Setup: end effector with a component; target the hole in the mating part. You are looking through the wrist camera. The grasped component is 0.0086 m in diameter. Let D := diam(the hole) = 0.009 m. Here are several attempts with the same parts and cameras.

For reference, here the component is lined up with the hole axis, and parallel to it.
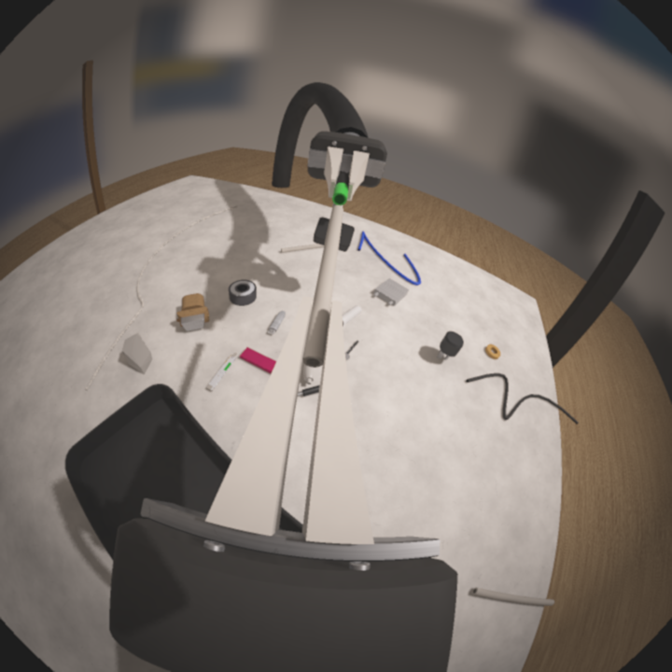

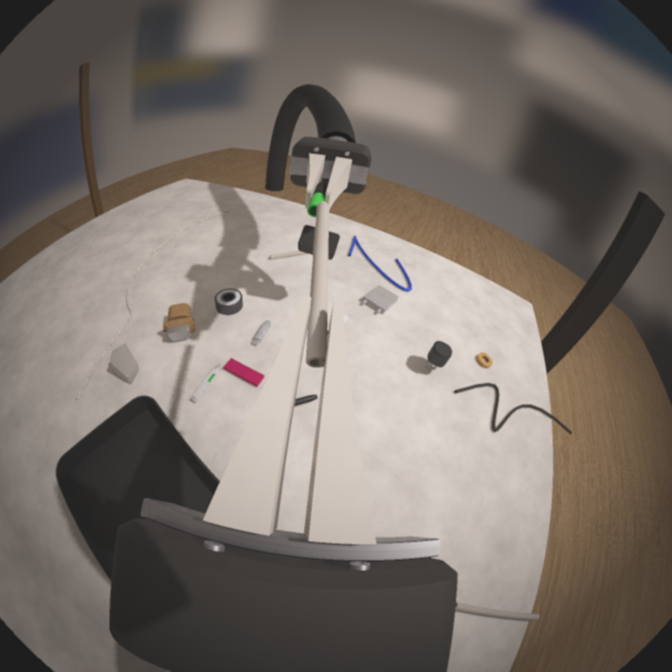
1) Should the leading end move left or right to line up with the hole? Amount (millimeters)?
5.1 mm left
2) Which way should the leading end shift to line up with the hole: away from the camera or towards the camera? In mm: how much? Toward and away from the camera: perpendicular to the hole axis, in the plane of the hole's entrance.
9.5 mm away
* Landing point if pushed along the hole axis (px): (324, 202)

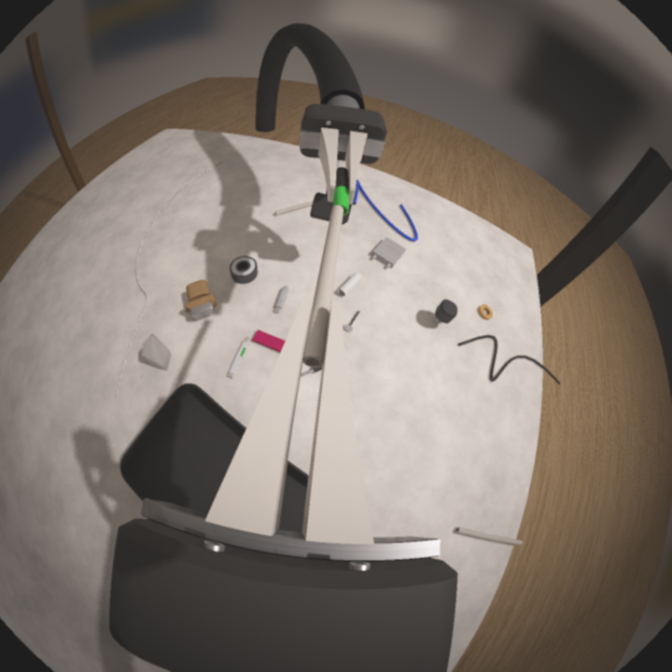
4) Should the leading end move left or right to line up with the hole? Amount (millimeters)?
2.6 mm right
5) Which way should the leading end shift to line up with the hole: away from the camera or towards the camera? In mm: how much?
7.2 mm away
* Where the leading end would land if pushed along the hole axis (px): (337, 204)
